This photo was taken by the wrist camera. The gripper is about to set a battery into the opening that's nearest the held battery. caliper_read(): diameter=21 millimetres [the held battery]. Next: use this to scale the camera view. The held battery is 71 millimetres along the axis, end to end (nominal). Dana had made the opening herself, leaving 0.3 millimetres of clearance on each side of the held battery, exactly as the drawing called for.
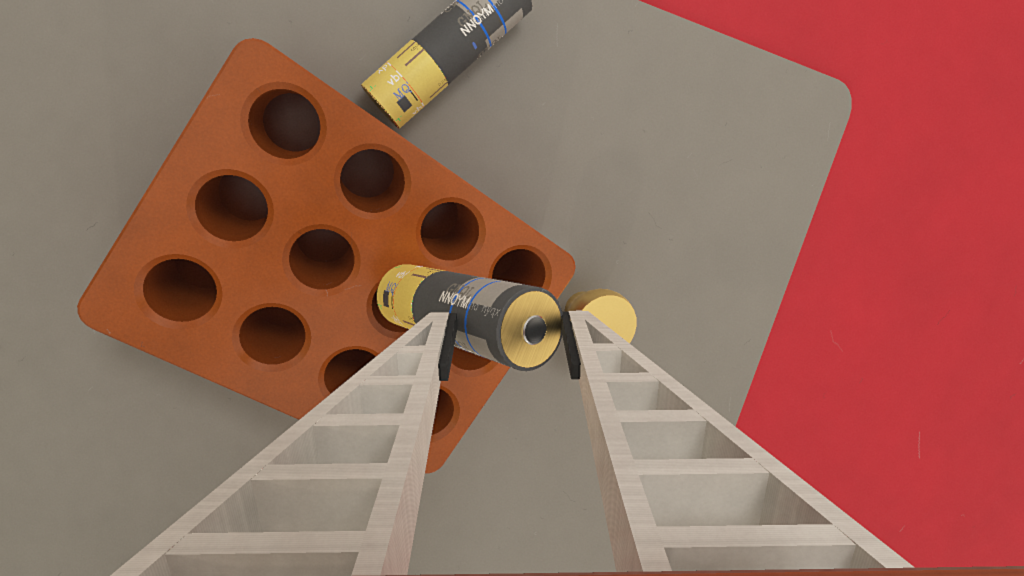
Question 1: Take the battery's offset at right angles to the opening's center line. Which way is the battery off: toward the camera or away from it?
Toward the camera, 7.5 mm.
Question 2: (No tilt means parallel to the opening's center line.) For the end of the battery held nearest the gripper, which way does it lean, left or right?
right
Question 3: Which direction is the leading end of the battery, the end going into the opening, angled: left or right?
left
